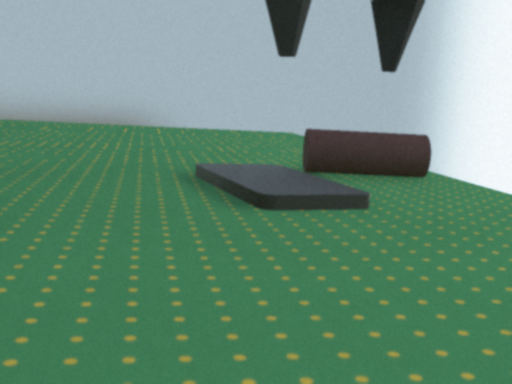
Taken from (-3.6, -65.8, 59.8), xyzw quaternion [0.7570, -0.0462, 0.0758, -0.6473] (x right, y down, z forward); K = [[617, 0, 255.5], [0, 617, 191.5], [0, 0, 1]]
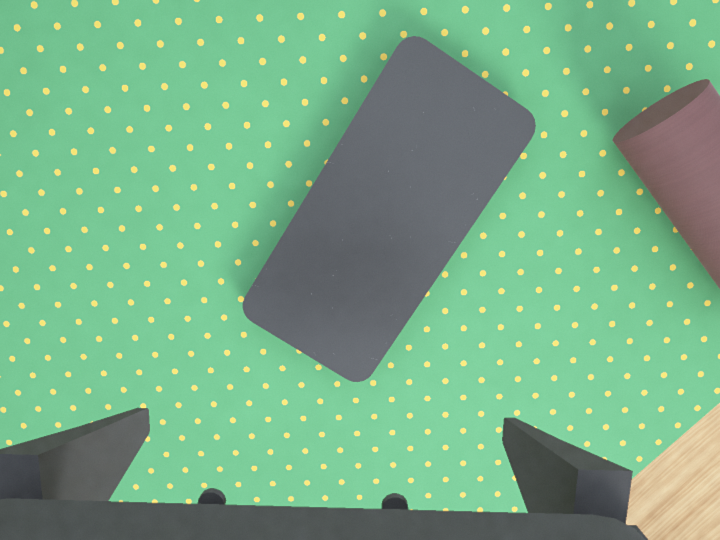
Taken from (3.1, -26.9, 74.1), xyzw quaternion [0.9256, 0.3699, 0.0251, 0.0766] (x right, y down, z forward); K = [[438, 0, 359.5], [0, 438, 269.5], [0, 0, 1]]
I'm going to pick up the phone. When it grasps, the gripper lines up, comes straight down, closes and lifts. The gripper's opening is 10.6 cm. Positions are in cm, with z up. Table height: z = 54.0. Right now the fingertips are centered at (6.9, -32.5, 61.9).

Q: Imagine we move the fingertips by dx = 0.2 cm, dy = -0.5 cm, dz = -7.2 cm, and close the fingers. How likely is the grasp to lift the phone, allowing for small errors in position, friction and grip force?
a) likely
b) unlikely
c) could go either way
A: b

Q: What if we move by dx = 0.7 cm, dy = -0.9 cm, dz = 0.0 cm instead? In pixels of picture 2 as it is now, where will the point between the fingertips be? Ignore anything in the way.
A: (323, 458)

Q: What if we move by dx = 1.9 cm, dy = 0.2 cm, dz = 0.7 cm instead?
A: (376, 472)

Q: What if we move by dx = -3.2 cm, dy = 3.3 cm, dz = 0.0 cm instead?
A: (320, 274)

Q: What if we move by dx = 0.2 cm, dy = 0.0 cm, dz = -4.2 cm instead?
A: (339, 375)

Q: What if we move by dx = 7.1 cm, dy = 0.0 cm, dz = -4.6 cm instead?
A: (459, 478)

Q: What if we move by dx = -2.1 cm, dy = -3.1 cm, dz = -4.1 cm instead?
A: (243, 389)

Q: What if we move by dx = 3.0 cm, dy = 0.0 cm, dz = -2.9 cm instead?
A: (392, 438)

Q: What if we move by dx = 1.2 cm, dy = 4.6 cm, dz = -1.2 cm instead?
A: (455, 333)
